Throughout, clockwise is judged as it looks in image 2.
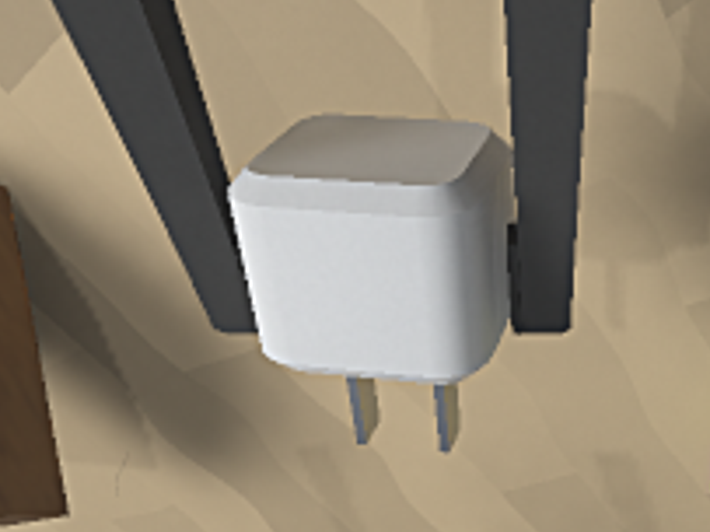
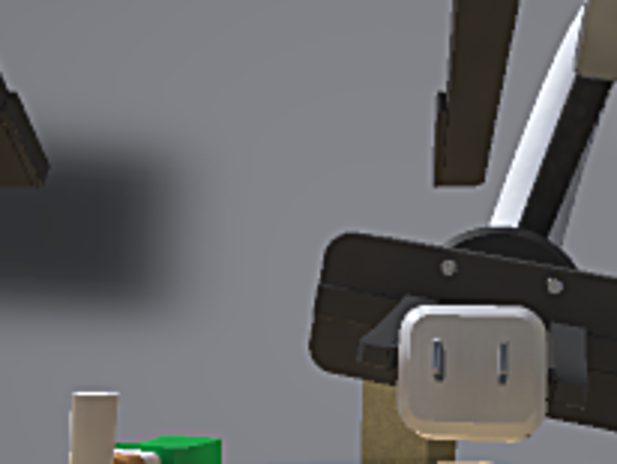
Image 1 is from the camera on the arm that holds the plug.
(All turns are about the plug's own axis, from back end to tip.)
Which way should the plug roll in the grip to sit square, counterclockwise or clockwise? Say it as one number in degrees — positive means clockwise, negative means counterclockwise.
10
